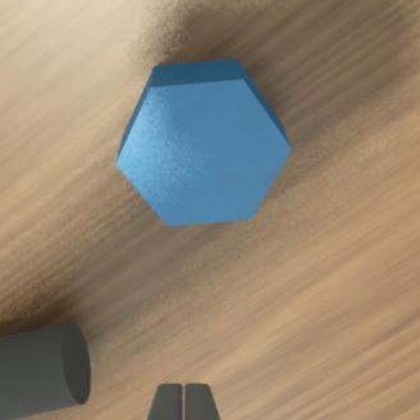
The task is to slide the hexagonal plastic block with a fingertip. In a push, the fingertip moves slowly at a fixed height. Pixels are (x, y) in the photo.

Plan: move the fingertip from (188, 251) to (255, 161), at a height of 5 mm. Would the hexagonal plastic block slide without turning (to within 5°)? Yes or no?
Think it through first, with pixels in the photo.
In the photo, it goes mostly up.
The center of mass is at (202, 142). Projected to the push's height, it's at (201, 132).
The push's line passes right of the center of mass.
Pushing up, right of the center of mass, turns it counterclockwise.
Answer: No
